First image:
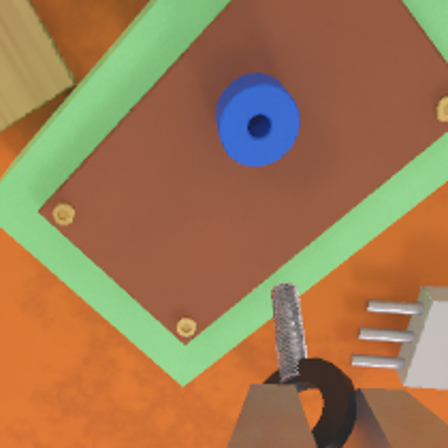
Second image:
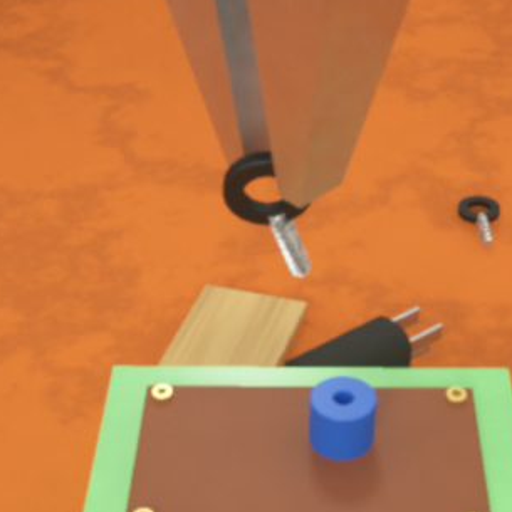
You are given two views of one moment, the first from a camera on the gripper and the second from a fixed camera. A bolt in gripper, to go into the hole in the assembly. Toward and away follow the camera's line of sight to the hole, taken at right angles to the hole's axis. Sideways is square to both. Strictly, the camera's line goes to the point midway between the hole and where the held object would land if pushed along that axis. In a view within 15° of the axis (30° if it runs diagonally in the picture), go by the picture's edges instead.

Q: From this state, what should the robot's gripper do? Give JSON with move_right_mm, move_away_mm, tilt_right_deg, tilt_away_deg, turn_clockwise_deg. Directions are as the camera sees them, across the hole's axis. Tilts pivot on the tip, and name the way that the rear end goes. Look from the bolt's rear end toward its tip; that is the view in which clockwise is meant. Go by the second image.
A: {"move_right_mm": 11.8, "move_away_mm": 13.0, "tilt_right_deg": 15, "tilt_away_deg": 16, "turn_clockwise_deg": 0}

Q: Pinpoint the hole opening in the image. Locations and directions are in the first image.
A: (259, 126)

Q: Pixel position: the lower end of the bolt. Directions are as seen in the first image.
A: (284, 291)

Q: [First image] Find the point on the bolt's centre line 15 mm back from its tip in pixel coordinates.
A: (292, 356)

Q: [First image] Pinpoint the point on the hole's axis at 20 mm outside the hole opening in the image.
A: (270, 148)

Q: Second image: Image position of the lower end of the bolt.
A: (300, 269)

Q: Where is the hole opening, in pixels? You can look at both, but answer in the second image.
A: (343, 397)

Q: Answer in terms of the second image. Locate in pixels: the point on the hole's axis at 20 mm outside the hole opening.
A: (346, 340)

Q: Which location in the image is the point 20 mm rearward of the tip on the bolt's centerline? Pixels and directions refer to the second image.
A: (277, 211)

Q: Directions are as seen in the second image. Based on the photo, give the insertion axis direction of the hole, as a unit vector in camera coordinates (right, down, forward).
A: [0.04, 0.68, 0.74]

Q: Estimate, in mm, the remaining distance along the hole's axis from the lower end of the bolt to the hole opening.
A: 52 mm

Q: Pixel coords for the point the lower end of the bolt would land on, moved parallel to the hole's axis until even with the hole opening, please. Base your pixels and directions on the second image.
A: (299, 429)

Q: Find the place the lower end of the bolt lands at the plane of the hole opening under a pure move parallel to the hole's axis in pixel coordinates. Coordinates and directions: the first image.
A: (254, 200)

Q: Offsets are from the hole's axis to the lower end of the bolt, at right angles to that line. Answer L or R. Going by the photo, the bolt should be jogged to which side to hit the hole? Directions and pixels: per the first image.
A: R

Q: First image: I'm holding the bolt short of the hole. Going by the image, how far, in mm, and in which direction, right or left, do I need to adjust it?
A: 7 mm, right
